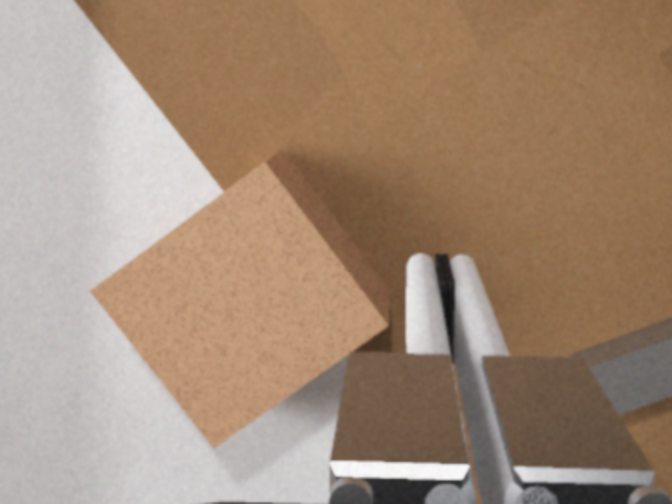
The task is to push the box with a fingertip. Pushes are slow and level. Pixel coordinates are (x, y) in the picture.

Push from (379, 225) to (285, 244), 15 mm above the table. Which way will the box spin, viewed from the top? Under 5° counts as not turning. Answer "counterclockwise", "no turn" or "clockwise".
counterclockwise
